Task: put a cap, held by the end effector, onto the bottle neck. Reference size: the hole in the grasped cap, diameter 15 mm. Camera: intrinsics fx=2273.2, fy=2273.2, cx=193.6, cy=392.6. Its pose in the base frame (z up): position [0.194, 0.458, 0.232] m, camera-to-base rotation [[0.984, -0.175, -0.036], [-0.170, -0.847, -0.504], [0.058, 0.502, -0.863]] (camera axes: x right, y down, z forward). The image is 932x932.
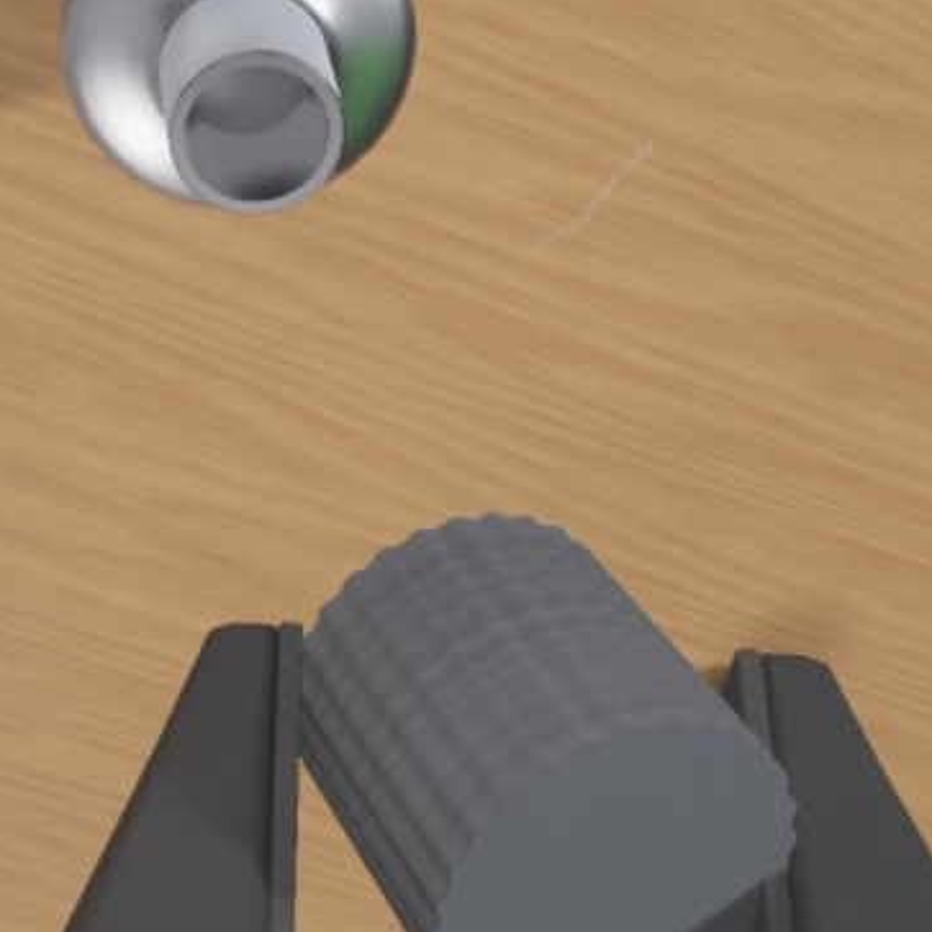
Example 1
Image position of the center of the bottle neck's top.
(257, 135)
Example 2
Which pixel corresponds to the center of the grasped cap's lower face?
(452, 665)
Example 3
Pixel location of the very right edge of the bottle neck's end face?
(344, 114)
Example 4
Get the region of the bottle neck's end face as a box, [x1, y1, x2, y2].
[167, 51, 346, 215]
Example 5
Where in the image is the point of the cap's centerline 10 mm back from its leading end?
(535, 777)
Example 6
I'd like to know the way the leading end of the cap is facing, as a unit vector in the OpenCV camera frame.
[-0.33, -0.47, 0.82]
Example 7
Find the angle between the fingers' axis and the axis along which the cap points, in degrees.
30
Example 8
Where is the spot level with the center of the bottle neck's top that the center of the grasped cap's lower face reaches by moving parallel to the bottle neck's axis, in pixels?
(319, 149)
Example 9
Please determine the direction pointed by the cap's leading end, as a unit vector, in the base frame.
[-0.27, 0.04, -0.96]
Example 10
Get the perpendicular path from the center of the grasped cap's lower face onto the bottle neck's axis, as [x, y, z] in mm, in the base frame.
[-4.8, 2.2, 0.0]
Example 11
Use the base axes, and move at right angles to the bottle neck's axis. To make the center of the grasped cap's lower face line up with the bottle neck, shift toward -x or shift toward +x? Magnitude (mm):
4.8 mm -x
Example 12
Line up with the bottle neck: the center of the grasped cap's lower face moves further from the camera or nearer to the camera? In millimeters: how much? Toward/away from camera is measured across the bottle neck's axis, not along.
2.5 mm nearer
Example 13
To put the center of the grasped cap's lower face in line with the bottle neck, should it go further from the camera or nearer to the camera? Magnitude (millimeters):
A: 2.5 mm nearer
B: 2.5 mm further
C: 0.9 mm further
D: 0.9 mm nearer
A
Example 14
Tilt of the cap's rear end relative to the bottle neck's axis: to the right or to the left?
right
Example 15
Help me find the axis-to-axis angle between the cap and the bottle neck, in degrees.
16
